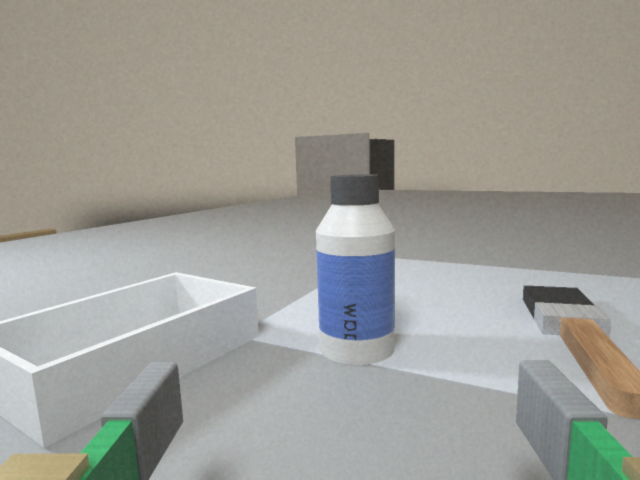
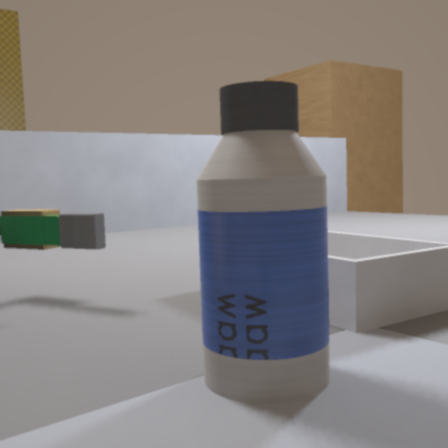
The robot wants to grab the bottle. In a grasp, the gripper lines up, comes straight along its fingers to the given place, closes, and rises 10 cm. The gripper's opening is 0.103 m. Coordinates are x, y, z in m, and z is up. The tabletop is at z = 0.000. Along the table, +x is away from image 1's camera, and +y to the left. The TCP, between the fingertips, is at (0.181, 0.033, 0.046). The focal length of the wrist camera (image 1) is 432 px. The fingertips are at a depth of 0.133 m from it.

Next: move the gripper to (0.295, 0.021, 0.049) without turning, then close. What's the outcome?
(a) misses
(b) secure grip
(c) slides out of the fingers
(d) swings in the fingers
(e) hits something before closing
c

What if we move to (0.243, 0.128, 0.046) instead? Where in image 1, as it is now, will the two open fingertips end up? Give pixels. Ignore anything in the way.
(15, 326) and (238, 323)

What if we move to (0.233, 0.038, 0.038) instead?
(209, 345) and (449, 343)

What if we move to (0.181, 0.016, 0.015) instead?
(241, 477) and (565, 479)

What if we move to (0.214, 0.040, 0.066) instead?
(185, 299) and (461, 296)

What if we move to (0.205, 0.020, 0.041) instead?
(239, 369) and (523, 367)

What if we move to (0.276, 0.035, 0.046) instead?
(234, 297) and (431, 294)

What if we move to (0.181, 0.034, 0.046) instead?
(176, 393) and (512, 392)
